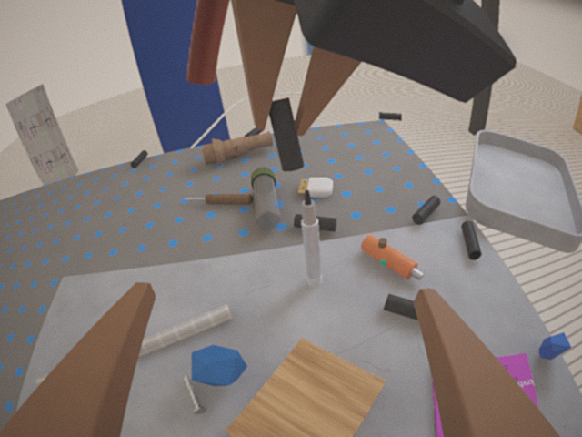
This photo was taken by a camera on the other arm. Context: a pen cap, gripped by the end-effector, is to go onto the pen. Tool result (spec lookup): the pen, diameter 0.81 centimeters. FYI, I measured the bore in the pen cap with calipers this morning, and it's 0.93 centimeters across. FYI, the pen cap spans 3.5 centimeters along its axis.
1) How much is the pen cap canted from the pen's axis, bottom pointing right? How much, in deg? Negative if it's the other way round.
6
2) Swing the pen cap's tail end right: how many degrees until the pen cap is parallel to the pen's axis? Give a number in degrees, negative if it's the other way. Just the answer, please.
6
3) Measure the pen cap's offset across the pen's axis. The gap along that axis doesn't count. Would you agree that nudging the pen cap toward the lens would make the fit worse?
Yes
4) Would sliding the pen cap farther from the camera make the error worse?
No
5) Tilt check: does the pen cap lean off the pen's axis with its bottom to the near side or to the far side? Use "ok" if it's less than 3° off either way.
Near side
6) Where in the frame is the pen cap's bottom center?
(293, 168)
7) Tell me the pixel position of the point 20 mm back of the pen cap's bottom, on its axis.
(284, 129)
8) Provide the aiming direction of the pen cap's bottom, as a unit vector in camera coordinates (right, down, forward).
[0.22, 0.89, 0.40]
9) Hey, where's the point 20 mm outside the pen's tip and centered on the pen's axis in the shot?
(304, 159)
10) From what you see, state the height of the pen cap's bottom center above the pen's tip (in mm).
17.4
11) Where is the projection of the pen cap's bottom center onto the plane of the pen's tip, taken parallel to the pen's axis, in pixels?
(296, 195)
